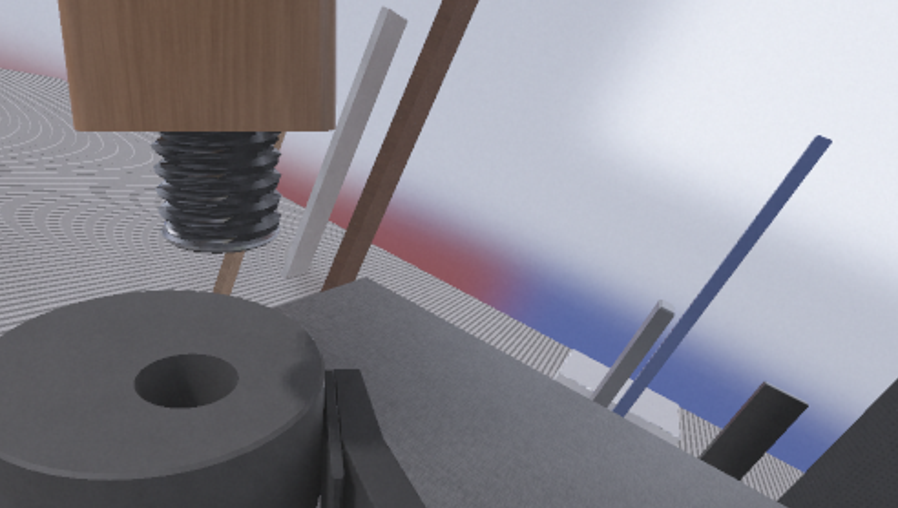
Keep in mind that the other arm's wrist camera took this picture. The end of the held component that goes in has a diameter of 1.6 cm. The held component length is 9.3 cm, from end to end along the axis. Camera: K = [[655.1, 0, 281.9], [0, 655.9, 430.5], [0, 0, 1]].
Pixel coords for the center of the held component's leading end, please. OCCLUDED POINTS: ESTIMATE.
x=221, y=233

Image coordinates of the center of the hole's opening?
x=186, y=379

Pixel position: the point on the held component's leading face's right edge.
x=276, y=230

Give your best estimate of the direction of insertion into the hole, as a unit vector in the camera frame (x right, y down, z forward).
[0.00, 0.81, 0.59]

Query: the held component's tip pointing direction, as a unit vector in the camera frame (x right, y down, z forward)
[0.00, 0.81, 0.59]

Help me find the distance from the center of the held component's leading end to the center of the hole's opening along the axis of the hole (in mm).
26

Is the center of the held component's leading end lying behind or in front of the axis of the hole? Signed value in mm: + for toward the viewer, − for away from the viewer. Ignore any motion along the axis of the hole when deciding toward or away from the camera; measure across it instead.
6

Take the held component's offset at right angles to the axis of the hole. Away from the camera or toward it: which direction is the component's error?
Toward the camera.

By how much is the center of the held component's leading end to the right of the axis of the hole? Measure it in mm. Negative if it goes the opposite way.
7
